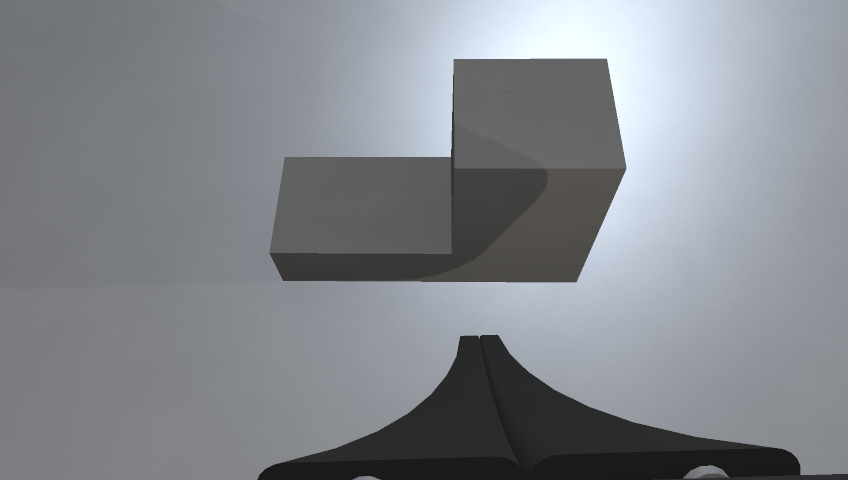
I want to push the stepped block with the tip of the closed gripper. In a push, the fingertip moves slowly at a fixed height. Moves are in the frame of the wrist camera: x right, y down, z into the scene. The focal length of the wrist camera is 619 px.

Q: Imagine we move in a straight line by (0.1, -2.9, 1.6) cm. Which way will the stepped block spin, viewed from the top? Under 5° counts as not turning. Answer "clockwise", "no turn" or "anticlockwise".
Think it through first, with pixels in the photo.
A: The push goes from (479, 352) to (478, 217).
In the photo, it goes mostly up.
The center of mass is at (472, 193). Projected to the push's height, it's at (473, 182).
The push's line passes through the center of mass.
Pushing up, through the center of mass, slides it with almost no turn.
Answer: no turn
